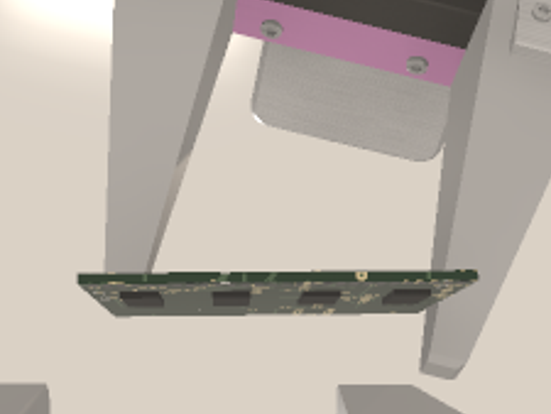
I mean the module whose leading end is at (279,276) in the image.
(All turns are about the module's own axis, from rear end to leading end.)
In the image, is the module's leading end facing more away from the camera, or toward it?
Toward
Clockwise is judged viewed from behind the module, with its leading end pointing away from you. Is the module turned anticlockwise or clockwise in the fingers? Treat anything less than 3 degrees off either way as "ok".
Clockwise
